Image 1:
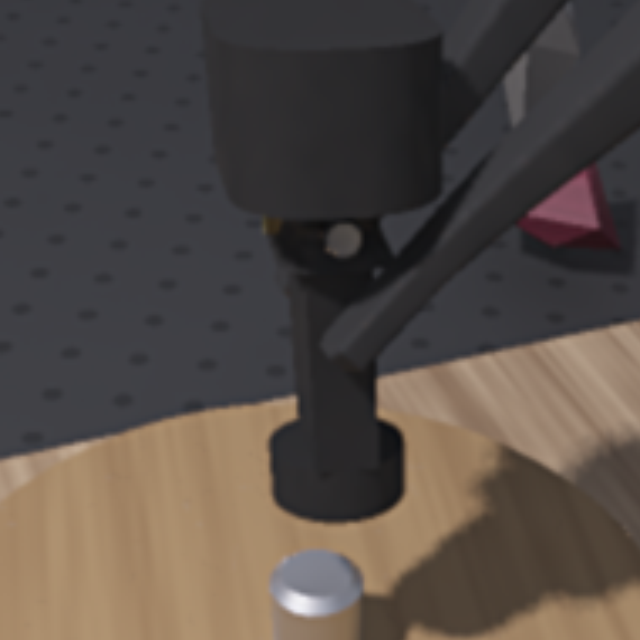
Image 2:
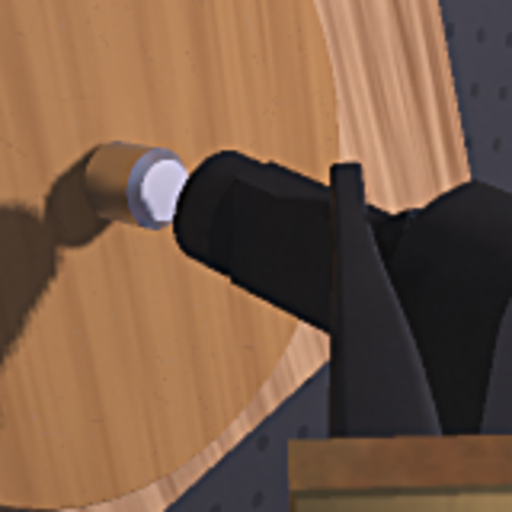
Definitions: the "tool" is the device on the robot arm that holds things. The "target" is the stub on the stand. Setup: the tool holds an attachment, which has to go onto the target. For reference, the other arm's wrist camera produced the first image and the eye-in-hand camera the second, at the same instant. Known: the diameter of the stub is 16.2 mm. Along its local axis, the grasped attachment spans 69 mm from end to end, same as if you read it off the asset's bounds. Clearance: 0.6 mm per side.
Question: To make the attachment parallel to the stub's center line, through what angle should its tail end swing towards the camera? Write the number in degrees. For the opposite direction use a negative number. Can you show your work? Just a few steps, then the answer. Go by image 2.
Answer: If it were straight, the attachment would be seen about 45° from end-on
It's seen about 51° from end-on
Its tail end leans 51 - 45 = 6° further from the camera, so its leading end points nearer to the camera
=> 6
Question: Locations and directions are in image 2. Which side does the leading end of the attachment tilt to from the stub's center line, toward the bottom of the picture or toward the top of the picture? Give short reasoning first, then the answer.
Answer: Leading end at (214, 205)
50 mm back along its center line: (435, 311)
If it were straight, that would be at (437, 249)
The difference has a component of 62.1 px toward the bottom of the picture
At about 6.36 px/mm, that's 62.1 / 6.36 = 9.8 mm
Its tail end leans asin(9.8 / 50) = 11° that way, so its leading end points toward the top of the picture
=> Up
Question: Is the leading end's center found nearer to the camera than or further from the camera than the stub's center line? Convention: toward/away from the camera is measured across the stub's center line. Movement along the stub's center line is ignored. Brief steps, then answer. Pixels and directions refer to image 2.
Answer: Image 2: leading end at (214, 205), stub at (165, 190)
Image 1: leading end at (338, 492), stub at (316, 573)
Let g be the gap along the axis, d the offset away from image 2's camera, and s the offset downward in image 2
s ≈ 0.9 mm
In image 2 it looks 9.3 mm out along the axis: 0.67 g + 0.74 d = 9.3
In image 1 it looks 3.9 mm across the axis (right is positive): -0.95 d + 0.31 s = 3.9
Solving: g = 18.1 mm, d = -3.8 mm
=> Nearer
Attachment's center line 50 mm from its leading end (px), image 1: (324, 169)
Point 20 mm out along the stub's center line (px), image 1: (314, 481)
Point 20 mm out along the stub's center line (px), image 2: (237, 204)
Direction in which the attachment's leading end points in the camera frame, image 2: [-0.74, -0.39, 0.55]
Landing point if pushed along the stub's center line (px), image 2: (150, 192)
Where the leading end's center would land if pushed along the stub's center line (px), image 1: (339, 574)
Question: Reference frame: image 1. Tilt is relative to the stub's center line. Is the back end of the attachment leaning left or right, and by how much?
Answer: Left, 2°
